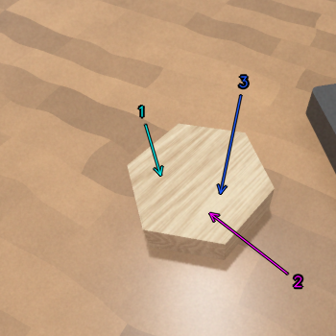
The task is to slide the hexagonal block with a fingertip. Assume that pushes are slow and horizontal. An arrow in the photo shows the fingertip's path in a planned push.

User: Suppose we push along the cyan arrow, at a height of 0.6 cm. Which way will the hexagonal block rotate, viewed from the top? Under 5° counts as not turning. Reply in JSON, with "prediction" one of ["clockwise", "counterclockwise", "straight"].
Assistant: {"prediction": "counterclockwise"}
